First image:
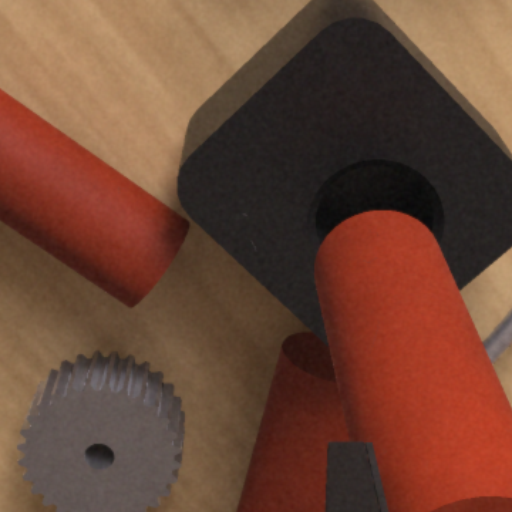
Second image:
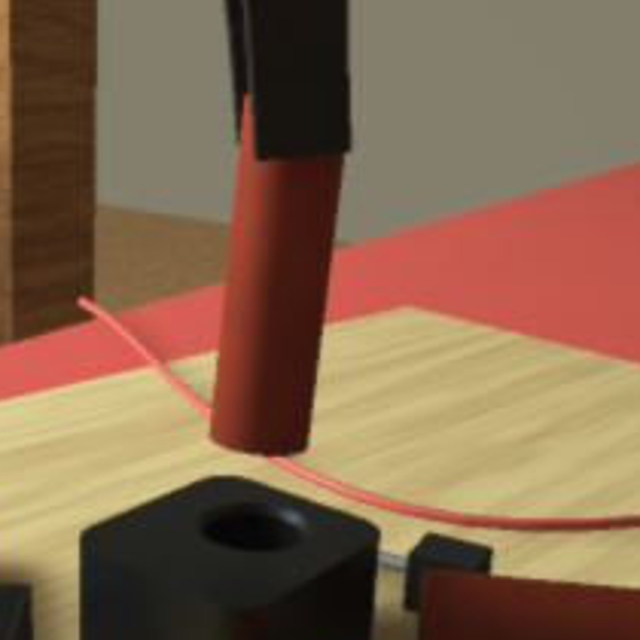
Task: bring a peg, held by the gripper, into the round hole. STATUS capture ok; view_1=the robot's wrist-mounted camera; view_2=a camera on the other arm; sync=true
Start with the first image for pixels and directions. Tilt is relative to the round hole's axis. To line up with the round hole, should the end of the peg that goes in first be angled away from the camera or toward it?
away

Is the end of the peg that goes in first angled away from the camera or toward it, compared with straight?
toward

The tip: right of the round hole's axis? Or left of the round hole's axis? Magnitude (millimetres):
Left, 1.7 mm

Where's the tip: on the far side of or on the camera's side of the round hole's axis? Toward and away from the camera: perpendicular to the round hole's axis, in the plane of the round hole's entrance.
Camera's side

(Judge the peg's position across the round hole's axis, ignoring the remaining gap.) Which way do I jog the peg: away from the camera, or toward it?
away
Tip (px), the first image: (377, 268)
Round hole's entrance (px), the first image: (375, 224)
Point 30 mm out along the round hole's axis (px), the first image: (391, 283)
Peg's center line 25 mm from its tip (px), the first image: (400, 336)
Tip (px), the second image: (258, 440)
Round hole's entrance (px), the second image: (254, 526)
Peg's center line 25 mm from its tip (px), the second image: (269, 342)
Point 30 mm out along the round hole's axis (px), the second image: (260, 414)
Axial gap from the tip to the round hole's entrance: 23.7 mm
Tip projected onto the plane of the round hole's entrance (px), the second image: (253, 529)
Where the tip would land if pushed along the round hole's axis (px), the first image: (366, 223)
